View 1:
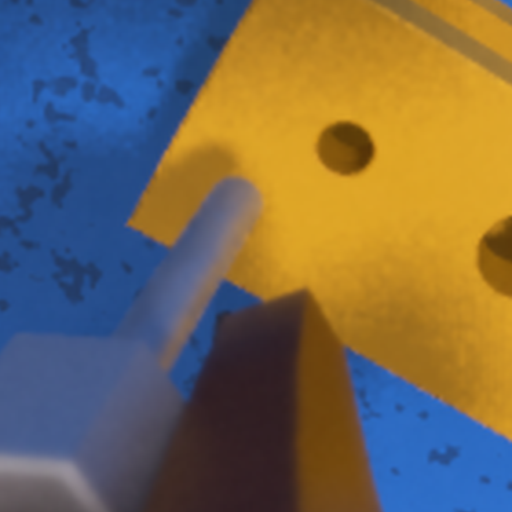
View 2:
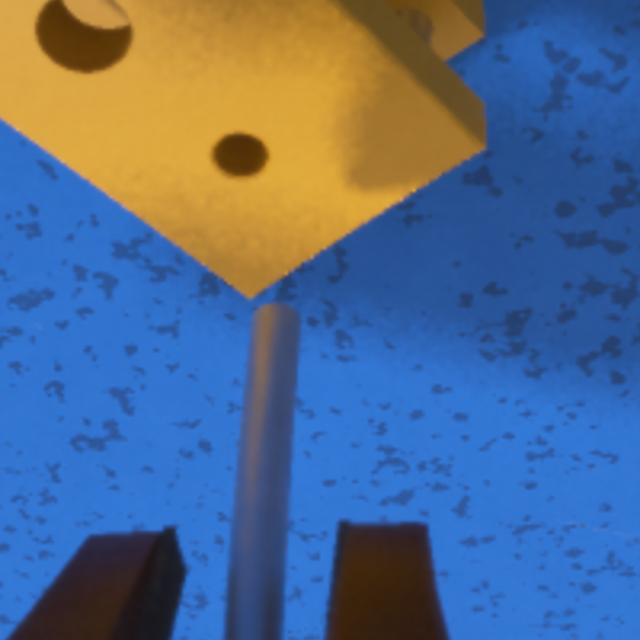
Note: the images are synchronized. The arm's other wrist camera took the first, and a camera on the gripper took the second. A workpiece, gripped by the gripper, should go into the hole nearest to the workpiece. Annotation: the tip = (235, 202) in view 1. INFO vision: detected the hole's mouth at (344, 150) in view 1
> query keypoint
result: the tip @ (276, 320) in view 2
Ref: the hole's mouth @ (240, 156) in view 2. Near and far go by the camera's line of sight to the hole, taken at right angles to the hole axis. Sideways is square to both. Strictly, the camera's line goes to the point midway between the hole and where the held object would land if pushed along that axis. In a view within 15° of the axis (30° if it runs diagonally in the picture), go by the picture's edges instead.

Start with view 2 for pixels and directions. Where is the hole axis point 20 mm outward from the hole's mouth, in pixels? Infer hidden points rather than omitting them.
(206, 307)

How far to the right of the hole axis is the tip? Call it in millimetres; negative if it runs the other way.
5.8

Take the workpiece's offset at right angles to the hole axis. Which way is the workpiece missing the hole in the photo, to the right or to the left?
It's missing it to the right.

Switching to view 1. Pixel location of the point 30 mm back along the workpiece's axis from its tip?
(109, 406)

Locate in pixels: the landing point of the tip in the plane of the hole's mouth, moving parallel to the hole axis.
(276, 126)

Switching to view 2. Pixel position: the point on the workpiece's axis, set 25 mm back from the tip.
(256, 584)

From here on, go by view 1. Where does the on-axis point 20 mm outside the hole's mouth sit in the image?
(310, 242)

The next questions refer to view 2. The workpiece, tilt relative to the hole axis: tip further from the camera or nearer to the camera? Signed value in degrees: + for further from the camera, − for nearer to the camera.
-1

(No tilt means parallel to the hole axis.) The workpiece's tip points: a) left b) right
a

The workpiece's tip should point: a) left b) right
b

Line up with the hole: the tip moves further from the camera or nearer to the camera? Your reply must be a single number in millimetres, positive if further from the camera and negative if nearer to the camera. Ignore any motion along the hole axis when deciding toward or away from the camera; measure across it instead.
-2.6

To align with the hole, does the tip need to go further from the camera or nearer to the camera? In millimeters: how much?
nearer, 2.6 mm

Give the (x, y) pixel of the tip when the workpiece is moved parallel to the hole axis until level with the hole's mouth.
(298, 188)
